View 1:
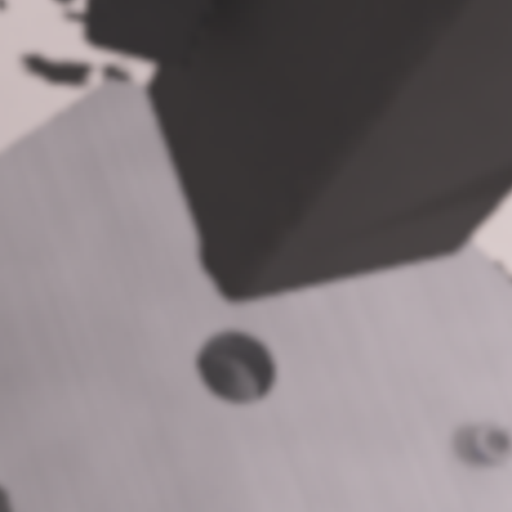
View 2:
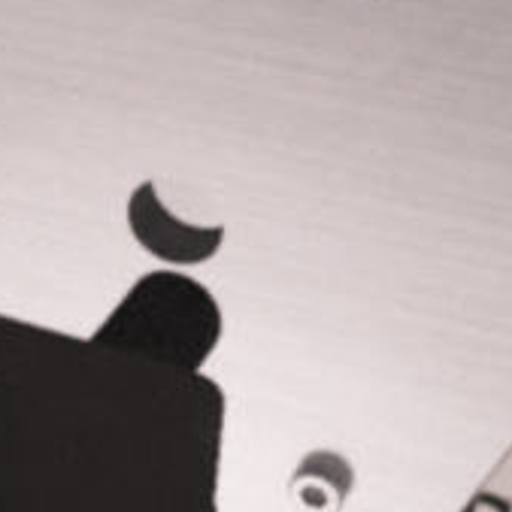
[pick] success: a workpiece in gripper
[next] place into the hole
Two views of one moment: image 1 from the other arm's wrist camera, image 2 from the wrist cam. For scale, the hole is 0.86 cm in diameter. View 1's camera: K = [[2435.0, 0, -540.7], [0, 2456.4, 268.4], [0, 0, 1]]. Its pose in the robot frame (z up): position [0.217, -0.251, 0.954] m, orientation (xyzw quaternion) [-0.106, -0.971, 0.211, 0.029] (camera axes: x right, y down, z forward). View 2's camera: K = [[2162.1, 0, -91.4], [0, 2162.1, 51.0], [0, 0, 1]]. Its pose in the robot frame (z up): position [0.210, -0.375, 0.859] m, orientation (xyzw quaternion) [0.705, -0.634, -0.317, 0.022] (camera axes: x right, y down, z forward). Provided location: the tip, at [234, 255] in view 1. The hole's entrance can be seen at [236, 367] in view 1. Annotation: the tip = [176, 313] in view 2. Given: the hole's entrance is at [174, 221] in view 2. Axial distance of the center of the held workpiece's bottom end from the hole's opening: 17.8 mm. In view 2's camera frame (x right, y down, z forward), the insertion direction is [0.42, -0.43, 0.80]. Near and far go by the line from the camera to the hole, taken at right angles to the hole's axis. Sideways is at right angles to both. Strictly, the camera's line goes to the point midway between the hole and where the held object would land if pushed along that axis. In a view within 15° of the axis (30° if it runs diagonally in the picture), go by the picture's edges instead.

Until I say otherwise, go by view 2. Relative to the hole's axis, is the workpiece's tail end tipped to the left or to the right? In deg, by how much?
left, 4°
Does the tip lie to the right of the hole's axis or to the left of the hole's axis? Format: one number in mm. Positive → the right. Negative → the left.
4.0
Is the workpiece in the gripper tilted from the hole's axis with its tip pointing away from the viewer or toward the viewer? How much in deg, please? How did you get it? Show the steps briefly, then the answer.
Tip at [176, 313]
10 mm back along its center line: [125, 378]
If it were straight, that would be at [132, 386]
The difference has a component of 3.2 px toward the viewer
At about 10.53 px/mm, that's 3.2 / 10.53 = 0.3 mm
Its tail end leans asin(0.3 / 10) = 2° that way, so its tip points away from the viewer
Answer: away, 2°
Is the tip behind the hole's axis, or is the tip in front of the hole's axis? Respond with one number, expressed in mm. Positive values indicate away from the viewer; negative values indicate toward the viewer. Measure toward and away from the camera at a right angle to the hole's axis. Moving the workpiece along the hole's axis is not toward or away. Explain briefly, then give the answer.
View 2: tip at [176, 313], hole at [174, 221]
View 1: tip at [234, 255], hole at [236, 367]
Let g be the gap along the axis, d the offset away from view 2's camera, and s the offset to the right in view 2
s ≈ 4.0 mm
In view 2 it looks 5.9 mm out along the axis: 0.59 g + 0.81 d - 0.01 s = 5.9
In view 1 it looks -6.9 mm across the axis (right is positive): 0.86 d - 0.51 s = -6.9
Solving: g = 17.8 mm, d = -5.7 mm
Answer: -5.7
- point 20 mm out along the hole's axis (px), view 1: [296, 291]
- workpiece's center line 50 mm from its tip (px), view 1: [394, 37]
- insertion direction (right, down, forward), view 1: [-0.01, 0.42, 0.91]
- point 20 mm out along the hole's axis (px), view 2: [92, 349]
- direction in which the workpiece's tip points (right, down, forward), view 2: [0.47, -0.37, 0.80]
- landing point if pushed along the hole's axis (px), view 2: [245, 199]
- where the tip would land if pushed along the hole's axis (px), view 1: [185, 325]
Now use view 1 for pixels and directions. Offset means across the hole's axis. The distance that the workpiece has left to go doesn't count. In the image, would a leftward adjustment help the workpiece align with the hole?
No
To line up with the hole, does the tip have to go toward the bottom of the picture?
yes
